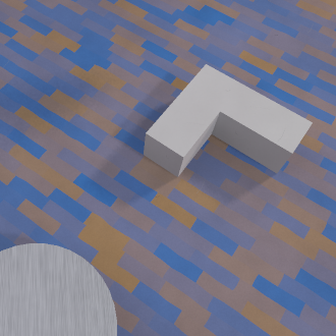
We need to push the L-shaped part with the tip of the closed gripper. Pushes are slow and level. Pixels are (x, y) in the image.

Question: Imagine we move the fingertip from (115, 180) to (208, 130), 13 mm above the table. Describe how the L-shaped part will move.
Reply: It slides along with almost no turn.

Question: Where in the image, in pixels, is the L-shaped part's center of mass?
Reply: (220, 123)

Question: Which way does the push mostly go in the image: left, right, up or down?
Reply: right
